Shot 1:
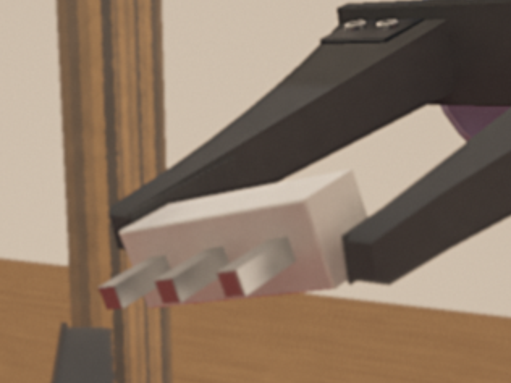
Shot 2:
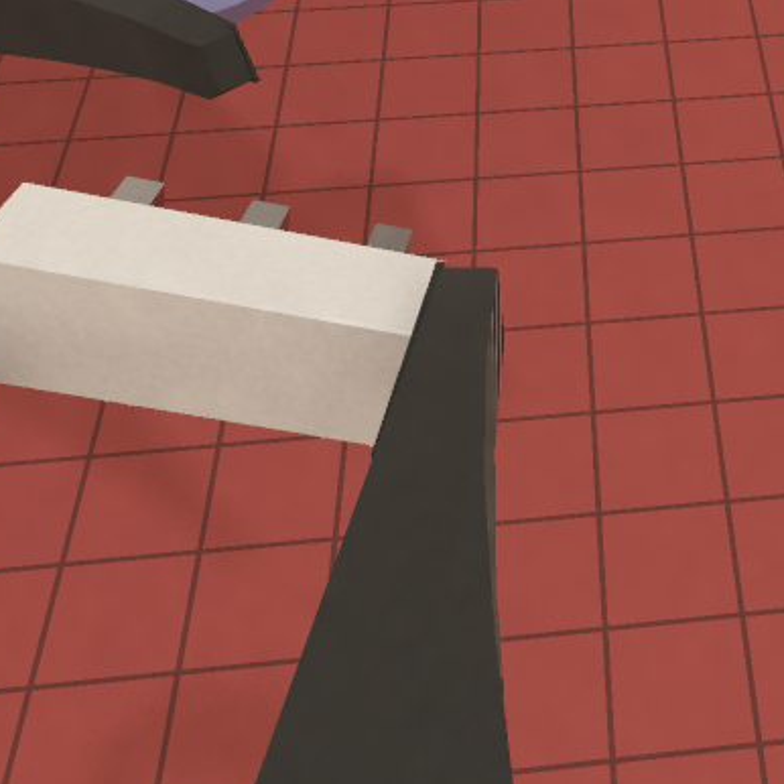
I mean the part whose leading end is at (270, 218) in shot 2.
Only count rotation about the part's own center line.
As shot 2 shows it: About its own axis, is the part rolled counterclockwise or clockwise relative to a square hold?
clockwise

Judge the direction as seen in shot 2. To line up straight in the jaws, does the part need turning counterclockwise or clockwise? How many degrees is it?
12.6° counterclockwise
